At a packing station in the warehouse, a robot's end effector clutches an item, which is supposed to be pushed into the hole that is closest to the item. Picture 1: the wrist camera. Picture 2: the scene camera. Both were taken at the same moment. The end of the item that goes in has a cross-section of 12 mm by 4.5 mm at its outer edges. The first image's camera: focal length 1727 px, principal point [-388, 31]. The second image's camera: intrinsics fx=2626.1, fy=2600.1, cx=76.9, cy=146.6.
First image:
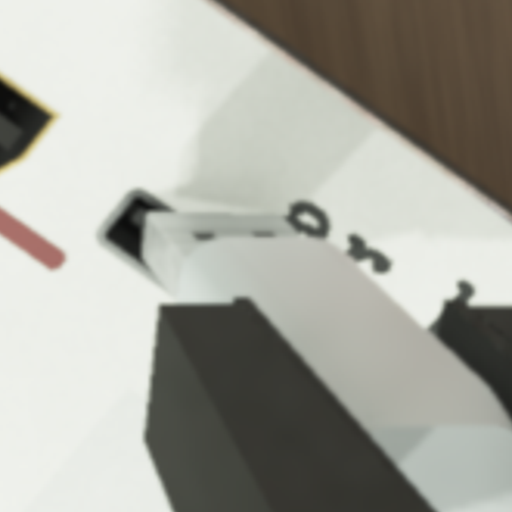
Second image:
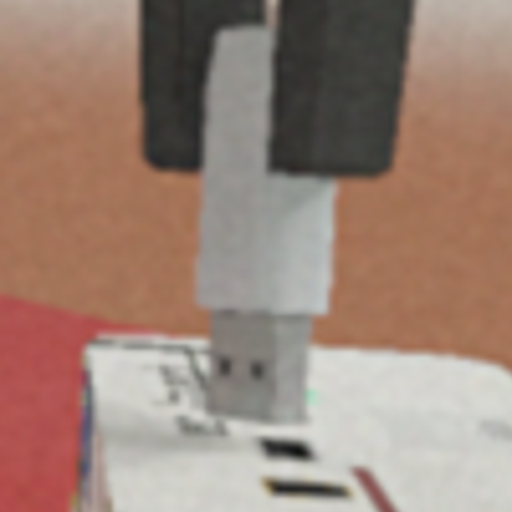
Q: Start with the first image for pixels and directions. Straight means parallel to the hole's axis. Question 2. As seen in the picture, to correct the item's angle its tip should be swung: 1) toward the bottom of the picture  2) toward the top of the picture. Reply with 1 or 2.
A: 1

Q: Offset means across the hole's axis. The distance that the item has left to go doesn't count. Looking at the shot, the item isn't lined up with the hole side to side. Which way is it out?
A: Right

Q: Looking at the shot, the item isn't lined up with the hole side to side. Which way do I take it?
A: Left

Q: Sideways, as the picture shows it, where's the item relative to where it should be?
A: Too far right

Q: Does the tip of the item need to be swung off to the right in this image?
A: Yes.

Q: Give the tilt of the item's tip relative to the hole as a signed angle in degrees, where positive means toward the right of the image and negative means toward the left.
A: -5°

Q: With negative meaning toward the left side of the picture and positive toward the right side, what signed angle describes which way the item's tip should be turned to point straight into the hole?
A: +5°

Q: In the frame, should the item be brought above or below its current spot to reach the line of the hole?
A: Below

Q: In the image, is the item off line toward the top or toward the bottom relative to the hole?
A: Toward the top

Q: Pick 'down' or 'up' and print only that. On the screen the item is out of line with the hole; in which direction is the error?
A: up

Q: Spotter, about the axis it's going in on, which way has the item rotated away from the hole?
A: Counterclockwise
